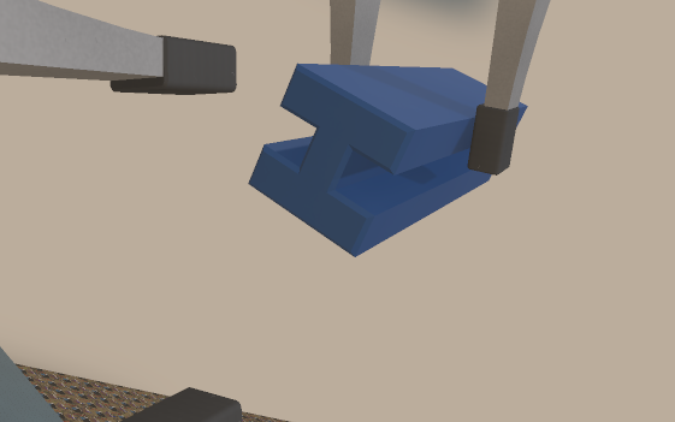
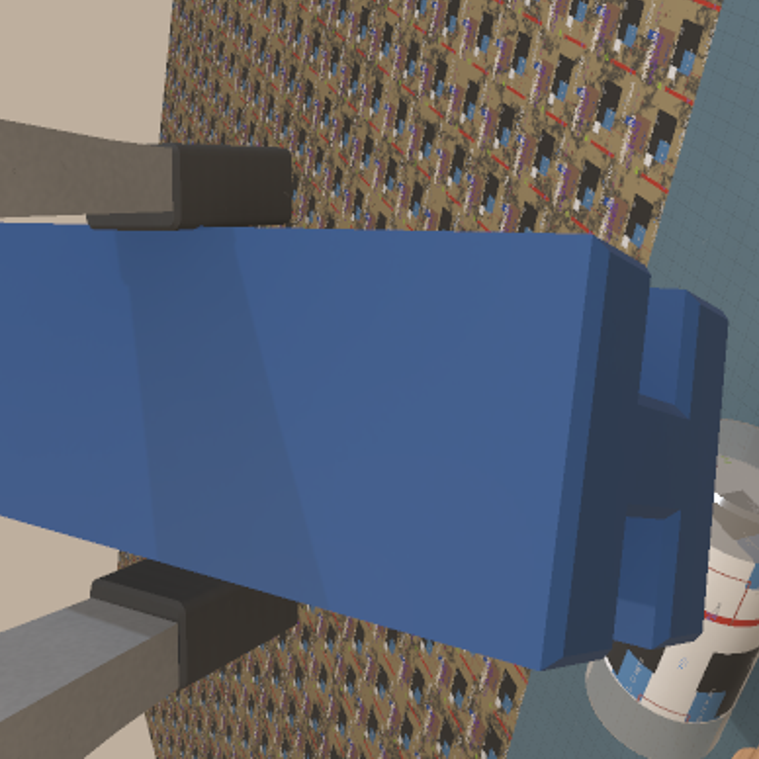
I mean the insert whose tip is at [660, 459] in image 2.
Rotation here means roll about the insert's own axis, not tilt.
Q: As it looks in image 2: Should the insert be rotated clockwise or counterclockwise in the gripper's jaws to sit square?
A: Counterclockwise

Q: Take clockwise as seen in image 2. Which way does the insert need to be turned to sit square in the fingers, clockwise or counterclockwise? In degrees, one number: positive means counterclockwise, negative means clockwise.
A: 17

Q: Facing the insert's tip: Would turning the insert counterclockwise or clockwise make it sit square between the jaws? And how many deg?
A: Counterclockwise, 17°

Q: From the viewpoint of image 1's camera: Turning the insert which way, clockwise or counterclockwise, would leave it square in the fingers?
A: Counterclockwise
